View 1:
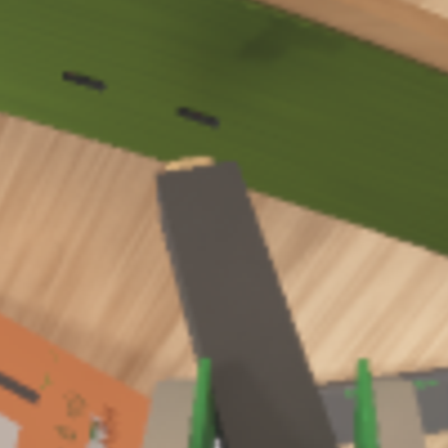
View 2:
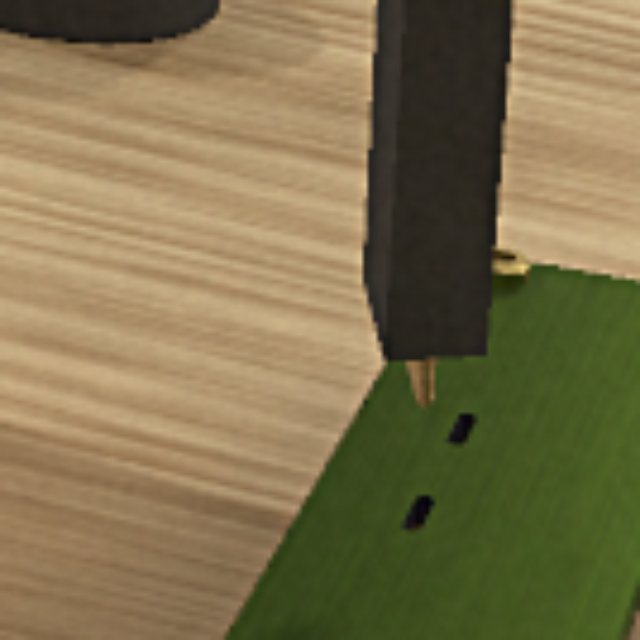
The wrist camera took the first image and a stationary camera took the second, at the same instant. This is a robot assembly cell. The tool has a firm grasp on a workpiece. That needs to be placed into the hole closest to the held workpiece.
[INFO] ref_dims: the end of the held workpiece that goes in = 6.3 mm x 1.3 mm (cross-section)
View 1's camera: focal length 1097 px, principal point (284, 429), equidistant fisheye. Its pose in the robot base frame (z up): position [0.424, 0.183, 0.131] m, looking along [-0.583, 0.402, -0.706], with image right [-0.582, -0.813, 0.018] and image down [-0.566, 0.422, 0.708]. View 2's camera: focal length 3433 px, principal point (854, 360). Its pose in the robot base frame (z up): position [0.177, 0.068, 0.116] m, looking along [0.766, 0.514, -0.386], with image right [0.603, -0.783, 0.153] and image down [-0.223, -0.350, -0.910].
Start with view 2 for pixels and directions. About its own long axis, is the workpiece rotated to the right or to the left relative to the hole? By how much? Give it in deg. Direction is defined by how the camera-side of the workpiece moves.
right, 23°
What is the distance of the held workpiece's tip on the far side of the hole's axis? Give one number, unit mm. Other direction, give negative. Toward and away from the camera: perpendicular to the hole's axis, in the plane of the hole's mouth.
1
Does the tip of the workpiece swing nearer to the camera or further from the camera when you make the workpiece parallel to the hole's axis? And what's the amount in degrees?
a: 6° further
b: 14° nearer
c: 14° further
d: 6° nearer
b
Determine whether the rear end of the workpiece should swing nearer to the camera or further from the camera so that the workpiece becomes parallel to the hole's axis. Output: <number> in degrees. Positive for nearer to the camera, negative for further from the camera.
-14
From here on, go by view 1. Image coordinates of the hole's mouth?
(198, 117)
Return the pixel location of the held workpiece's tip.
(188, 162)
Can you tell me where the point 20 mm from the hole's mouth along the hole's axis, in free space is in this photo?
(191, 191)
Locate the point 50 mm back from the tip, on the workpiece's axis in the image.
(273, 439)
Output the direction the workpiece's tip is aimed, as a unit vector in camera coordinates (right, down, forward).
[-0.24, -0.75, 0.62]
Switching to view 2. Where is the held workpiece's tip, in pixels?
(419, 383)
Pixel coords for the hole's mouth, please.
(418, 513)
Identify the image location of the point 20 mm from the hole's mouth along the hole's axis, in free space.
(445, 286)
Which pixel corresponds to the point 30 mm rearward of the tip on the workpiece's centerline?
(440, 66)
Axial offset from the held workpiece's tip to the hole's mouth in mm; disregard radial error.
11 mm
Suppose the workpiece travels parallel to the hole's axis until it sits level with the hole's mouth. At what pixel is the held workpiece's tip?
(405, 508)
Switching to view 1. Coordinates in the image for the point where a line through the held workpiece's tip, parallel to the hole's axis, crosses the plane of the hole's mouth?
(192, 123)
